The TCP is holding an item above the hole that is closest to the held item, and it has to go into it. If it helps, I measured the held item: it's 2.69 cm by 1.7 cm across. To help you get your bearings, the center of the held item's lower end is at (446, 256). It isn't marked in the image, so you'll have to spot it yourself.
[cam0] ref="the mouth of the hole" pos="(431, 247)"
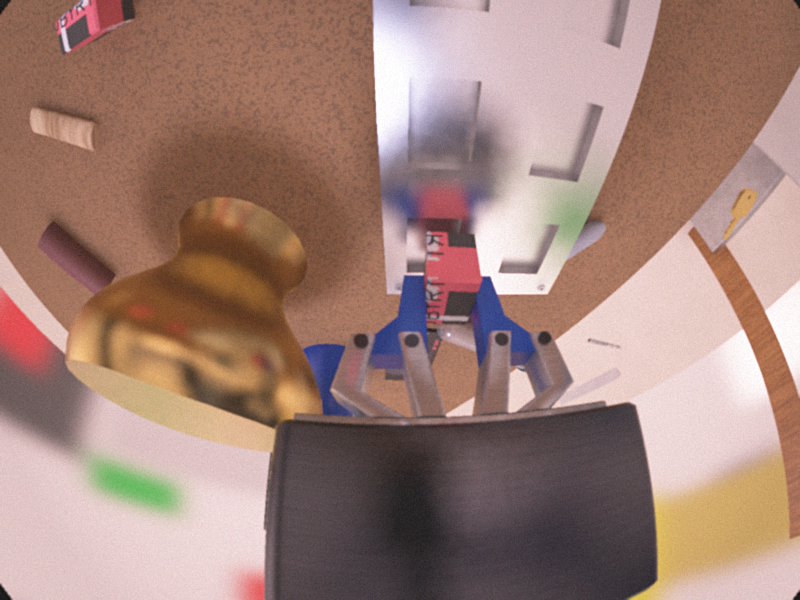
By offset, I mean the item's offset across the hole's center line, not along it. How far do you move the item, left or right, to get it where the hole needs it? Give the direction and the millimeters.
5 mm left
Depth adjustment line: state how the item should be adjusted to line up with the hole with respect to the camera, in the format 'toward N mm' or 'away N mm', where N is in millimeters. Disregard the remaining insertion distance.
toward 2 mm
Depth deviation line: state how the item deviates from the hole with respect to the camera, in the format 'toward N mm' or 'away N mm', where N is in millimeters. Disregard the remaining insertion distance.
away 2 mm
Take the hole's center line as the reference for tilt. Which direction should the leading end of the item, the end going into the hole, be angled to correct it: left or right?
left
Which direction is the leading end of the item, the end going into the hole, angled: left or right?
right
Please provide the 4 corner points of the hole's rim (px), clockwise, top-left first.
(407, 217), (461, 218), (452, 273), (406, 272)
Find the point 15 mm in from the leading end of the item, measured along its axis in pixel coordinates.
(449, 287)
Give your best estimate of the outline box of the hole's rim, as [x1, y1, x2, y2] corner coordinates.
[406, 217, 461, 273]
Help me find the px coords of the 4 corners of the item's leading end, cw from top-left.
(429, 231), (471, 234), (461, 278), (425, 276)
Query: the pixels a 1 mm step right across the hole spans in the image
2.6
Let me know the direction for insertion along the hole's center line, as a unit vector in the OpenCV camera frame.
[0.00, -0.80, 0.59]
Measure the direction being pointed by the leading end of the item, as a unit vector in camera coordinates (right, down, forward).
[0.04, -0.81, 0.58]
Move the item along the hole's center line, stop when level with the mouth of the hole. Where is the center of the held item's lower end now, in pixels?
(446, 250)
